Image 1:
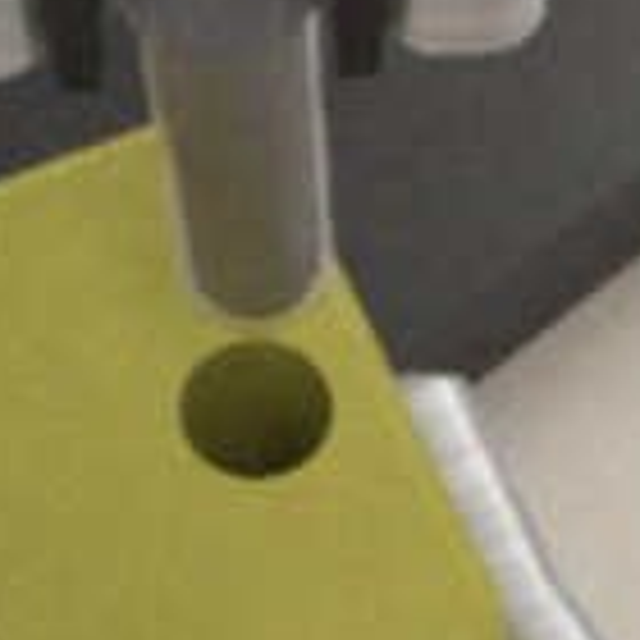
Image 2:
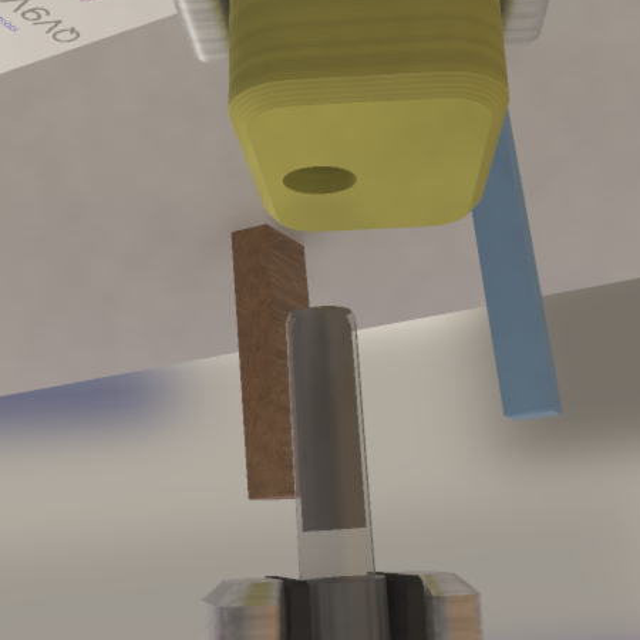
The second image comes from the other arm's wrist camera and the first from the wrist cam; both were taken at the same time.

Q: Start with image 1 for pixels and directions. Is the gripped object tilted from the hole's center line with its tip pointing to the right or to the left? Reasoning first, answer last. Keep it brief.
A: Tip at (257, 274)
20 mm back along its center line: (233, 73)
If it were straight, that would be at (250, 73)
The difference has a component of 17.1 px to the left
At about 21.15 px/mm, that's 17.1 / 21.15 = 0.8 mm
Its back end leans asin(0.8 / 20) = 2° that way, so its tip points to the right
=> Right
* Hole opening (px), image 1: (256, 408)
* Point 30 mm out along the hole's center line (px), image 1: (245, 146)
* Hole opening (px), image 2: (319, 180)
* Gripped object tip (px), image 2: (320, 313)
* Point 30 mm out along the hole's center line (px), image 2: (326, 428)
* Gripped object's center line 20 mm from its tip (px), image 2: (332, 490)
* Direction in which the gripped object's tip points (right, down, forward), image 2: [-0.07, -0.95, 0.31]
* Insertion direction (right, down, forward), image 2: [-0.03, -0.95, 0.32]
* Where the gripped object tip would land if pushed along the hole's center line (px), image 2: (317, 180)
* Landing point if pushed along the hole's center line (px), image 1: (262, 409)
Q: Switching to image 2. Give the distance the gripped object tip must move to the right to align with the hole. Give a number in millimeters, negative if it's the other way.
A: 0.3
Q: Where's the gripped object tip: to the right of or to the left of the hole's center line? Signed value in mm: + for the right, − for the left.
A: -0.3
